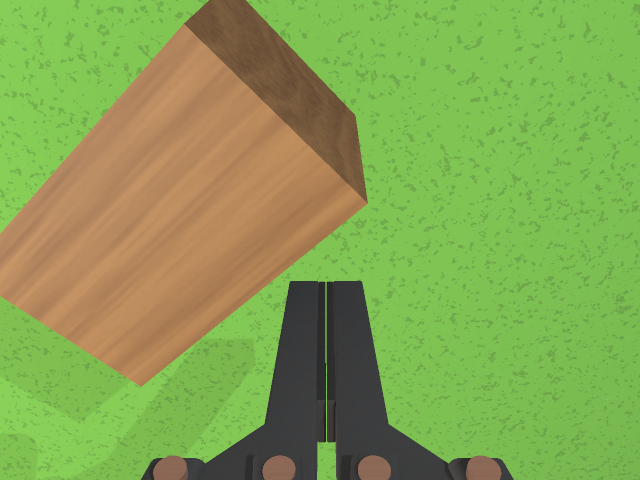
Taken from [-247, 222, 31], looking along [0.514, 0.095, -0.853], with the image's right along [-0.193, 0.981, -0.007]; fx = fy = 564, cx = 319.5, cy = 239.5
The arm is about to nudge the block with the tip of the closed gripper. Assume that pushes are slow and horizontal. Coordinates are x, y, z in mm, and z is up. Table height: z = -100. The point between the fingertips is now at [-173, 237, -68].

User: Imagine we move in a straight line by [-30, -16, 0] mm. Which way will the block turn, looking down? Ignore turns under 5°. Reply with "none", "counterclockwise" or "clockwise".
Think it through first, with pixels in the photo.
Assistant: The push goes from [325, 300] to [274, 164].
In the photo, it goes mostly up.
The center of mass is at [184, 184]. Projected to the push's height, it's at [174, 206].
The push's line passes right of the center of mass.
Pushing up, right of the center of mass, turns it counterclockwise.
Answer: counterclockwise

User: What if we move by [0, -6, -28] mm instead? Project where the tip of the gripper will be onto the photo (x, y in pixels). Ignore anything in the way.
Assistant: [301, 230]

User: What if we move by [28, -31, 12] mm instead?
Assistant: [165, 409]

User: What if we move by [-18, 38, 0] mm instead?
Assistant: [521, 260]

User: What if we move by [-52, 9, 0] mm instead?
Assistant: [438, 75]
